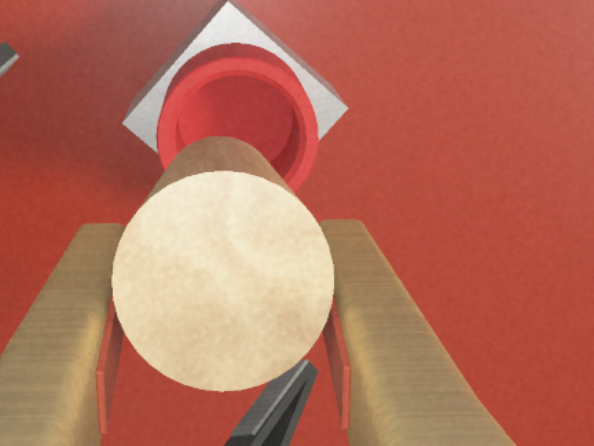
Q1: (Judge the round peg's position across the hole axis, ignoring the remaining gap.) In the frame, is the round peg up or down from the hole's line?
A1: It's down from the line in the frame.

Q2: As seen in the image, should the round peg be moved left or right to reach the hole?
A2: Right

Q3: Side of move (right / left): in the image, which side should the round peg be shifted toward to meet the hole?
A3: Right

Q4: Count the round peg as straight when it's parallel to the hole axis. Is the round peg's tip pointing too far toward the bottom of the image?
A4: Yes

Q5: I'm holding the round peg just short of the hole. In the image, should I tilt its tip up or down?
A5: Up
